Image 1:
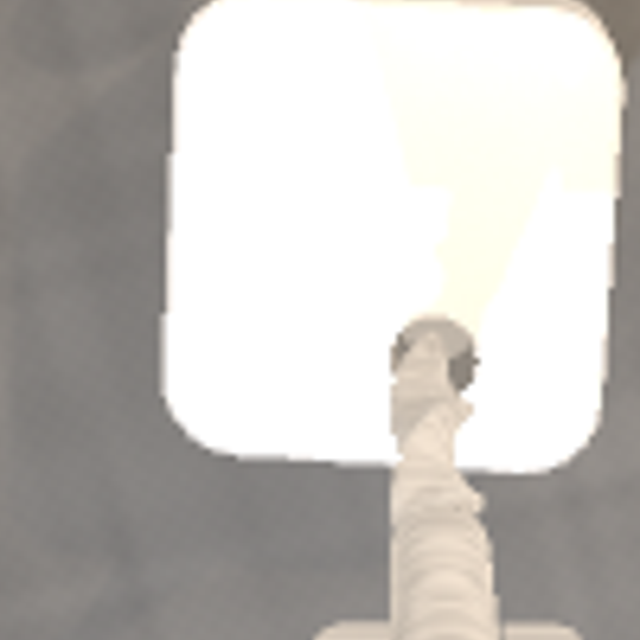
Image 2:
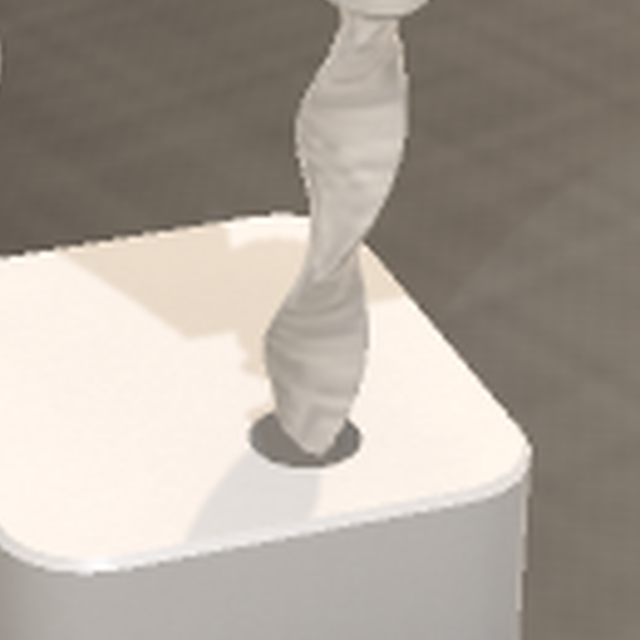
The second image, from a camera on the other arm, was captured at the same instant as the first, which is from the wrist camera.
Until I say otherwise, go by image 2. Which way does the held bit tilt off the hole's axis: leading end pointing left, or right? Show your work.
Leading end at (303, 423)
30 mm back along its center line: (358, 76)
If it were straight, that would be at (312, 54)
The difference has a component of 46.8 px right
At about 14.73 px/mm, that's 46.8 / 14.73 = 3.2 mm
Its tail end leans asin(3.2 / 30) = 6° that way, so its leading end points left
=> left
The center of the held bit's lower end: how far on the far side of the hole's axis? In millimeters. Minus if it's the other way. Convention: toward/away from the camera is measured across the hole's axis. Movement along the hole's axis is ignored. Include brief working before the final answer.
Image 2: leading end at (303, 423), hole at (304, 437)
Image 1: leading end at (429, 368), hole at (433, 359)
Let g be the gap along the axis, d the offset away from image 2's camera, and s the offset to the right in image 2
s ≈ -0.1 mm
In image 2 it looks 1.0 mm out along the axis: 0.84 g + 0.54 d = 1.0
In image 1 it looks 0.9 mm out along the axis: 0.25 g - 0.92 d + 0.3 s = 0.9
Solving: g = 1.6 mm, d = -0.6 mm
=> -0.6
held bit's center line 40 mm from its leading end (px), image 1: (441, 567)
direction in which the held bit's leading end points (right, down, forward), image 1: [-0.03, -0.27, 0.96]
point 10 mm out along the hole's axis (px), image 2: (307, 320)
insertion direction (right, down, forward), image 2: [0.03, 0.89, 0.45]
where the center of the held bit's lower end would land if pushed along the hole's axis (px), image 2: (302, 441)
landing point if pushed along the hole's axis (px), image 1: (429, 364)
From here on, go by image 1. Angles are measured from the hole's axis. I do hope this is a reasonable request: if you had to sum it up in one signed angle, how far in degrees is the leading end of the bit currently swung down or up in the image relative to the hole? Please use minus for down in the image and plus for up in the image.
+7°
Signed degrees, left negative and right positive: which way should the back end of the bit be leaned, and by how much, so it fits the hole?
-3°
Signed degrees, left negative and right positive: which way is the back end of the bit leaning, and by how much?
+3°
